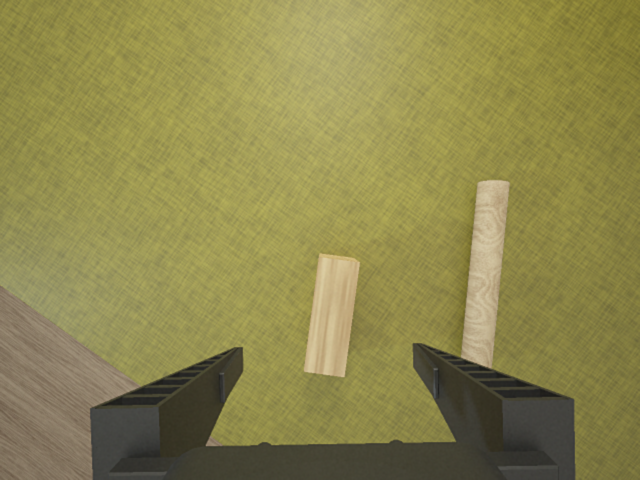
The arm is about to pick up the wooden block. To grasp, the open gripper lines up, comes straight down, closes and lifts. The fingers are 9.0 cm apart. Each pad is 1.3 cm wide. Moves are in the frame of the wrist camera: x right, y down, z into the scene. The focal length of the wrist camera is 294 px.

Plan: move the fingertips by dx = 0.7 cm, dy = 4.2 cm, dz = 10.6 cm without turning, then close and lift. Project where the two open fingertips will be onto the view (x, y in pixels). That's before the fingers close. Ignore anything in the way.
(282, 358) and (383, 356)

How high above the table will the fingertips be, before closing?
2.9 cm

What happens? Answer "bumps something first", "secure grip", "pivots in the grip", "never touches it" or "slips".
secure grip

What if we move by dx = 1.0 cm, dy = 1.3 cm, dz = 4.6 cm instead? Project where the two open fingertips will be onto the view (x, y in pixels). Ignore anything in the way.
(275, 350) and (406, 347)

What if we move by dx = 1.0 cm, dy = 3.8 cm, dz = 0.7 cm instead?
(264, 421) and (427, 418)
